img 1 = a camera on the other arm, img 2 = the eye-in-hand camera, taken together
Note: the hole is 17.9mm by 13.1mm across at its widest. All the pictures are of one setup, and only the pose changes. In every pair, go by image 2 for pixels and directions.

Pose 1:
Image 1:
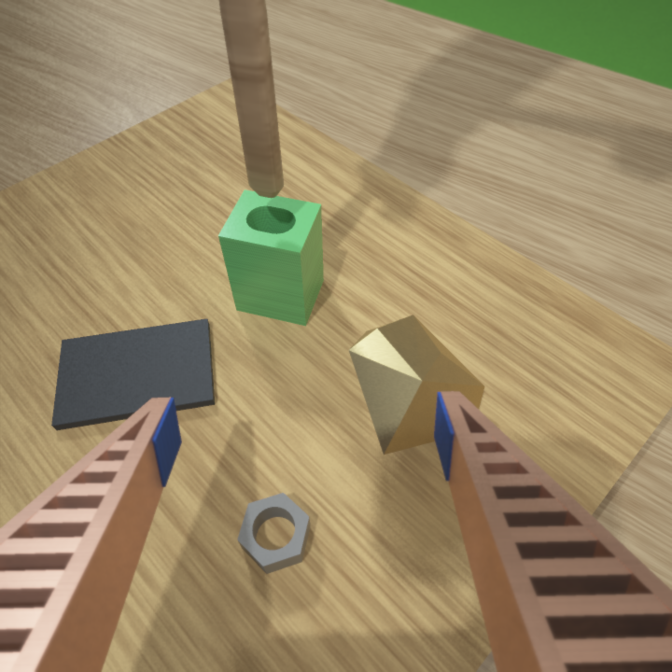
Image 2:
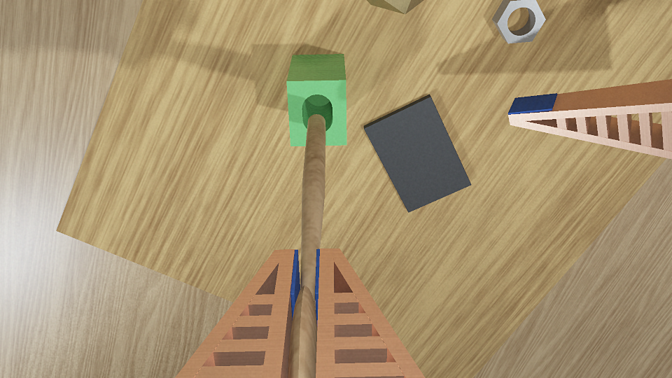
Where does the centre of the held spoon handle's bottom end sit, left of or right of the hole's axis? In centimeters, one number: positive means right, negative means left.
0.00
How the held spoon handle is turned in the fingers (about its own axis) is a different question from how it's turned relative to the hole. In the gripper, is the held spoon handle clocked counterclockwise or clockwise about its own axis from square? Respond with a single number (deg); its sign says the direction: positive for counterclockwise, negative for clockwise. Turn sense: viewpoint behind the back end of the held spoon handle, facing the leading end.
0
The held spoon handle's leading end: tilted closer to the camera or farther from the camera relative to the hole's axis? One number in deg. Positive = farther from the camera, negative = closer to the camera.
0
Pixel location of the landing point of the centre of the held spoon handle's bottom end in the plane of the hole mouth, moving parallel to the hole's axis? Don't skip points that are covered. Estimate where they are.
(317, 114)
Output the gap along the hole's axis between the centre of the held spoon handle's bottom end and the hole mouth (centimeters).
1.20 cm

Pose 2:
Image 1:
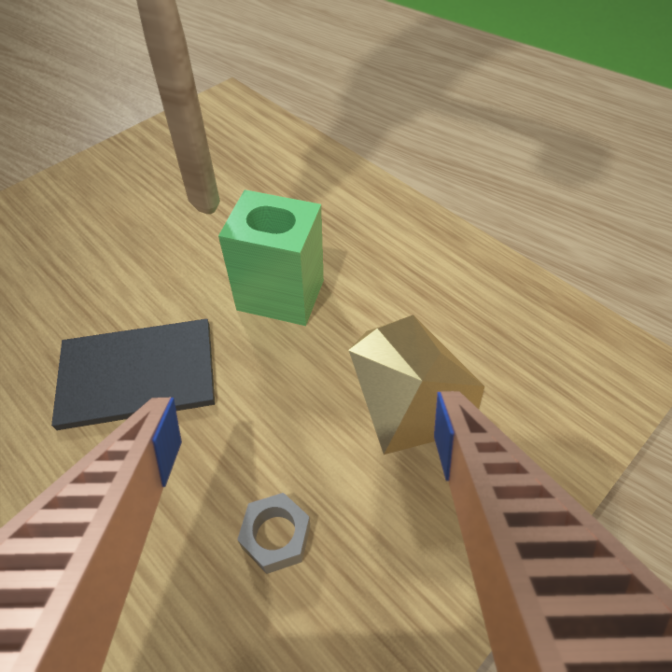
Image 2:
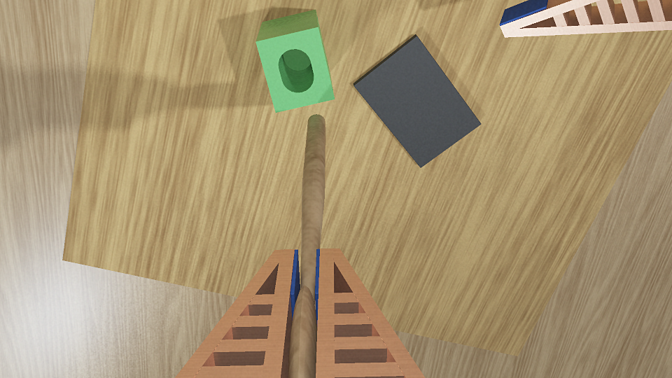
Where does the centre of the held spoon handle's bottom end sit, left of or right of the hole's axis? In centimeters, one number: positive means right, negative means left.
0.77
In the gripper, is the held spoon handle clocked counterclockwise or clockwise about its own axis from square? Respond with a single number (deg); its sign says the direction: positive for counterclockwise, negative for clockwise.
0
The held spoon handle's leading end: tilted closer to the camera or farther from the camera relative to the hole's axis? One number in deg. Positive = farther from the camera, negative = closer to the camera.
-2
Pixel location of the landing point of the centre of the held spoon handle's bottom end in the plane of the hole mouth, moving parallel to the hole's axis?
(316, 122)
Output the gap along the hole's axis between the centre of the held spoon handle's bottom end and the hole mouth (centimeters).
0.19 cm

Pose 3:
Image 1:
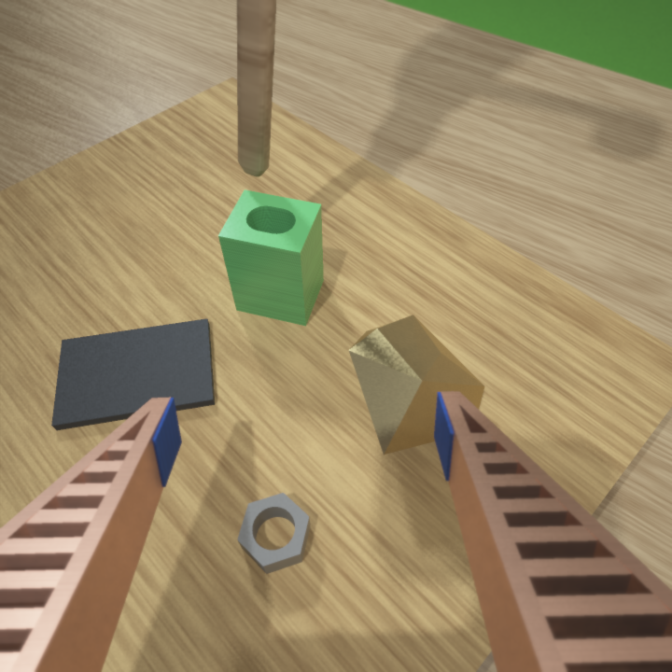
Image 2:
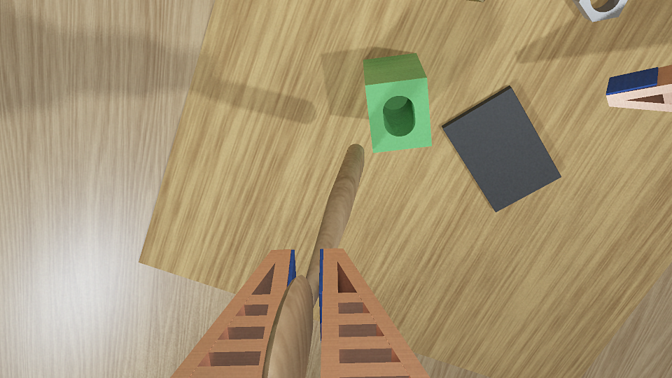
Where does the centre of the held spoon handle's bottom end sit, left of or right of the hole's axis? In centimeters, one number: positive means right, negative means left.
-1.95
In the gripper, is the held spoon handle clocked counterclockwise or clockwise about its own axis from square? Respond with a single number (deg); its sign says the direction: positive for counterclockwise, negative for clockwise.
-1
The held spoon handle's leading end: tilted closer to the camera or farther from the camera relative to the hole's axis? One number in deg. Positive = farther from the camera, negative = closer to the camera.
6
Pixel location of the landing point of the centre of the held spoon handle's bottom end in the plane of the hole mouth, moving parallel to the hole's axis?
(356, 152)
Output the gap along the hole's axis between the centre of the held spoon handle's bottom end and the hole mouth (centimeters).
0.31 cm
